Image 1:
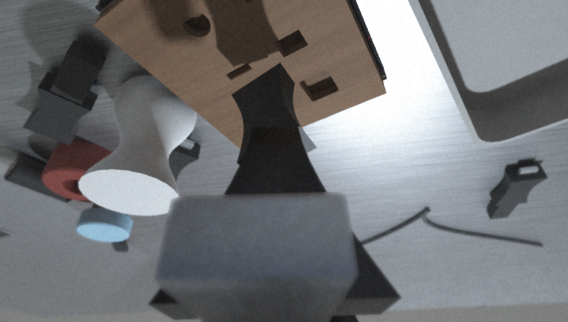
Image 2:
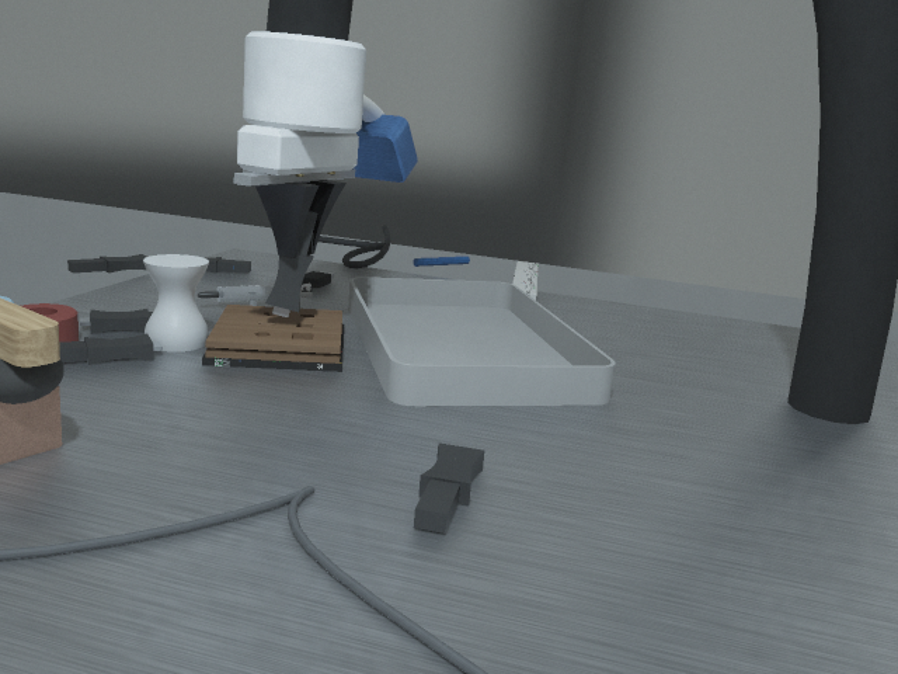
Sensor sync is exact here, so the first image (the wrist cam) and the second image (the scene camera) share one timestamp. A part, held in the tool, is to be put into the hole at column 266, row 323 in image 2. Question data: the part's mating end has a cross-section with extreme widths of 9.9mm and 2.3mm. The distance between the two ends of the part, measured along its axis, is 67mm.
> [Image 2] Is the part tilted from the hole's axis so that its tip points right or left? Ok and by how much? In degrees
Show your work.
Tip at (280, 315)
50 mm back along its center line: (300, 237)
If it were straight, that would be at (282, 235)
The difference has a component of 17.8 px right
At about 1.68 px/mm, that's 17.8 / 1.68 = 10.6 mm
Its rear end leans asin(10.6 / 50) = 12° that way, so its tip points left
=> 12 degrees left

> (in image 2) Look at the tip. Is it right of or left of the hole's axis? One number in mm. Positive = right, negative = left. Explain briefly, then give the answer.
Tip at (280, 315), hole at (266, 323)
Gap along the axis ≈ 6.8 mm
Pushed straight in, it lands at (280, 325)
Its miss has a component of 13.5 px right
Scale that way ≈ 1.64 px/mm
Offset = 13.5 / 1.64 = 8.2 mm
=> 8.2

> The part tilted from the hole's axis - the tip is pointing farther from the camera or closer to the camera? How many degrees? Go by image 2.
2 degrees closer

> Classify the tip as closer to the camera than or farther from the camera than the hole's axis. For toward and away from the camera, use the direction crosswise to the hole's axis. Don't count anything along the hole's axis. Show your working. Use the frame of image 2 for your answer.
Image 2: tip at (280, 315), hole at (266, 323)
Image 1: tip at (261, 80), hole at (238, 71)
Let g be the gap along the axis, d the offset away from image 2's camera, and s the offset to the right in image 2
s ≈ 8.3 mm
In image 2 it looks 5.3 mm out along the axis: 0.96 g + 0.28 d = 5.3
In image 1 it looks 8.7 mm across the axis (right is positive): -0.74 d + 0.67 s = 8.7
Solving: g = 6.8 mm, d = -4.2 mm
=> Closer

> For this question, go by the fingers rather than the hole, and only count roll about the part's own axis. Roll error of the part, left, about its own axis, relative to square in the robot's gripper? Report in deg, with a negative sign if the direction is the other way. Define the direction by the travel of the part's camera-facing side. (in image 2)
-30
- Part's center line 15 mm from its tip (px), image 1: (266, 103)
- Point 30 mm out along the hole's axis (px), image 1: (232, 130)
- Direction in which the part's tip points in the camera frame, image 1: [-0.16, -0.71, 0.69]
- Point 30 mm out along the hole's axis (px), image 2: (267, 276)
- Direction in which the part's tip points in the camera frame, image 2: [-0.28, 0.94, 0.19]
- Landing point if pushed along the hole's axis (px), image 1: (261, 68)
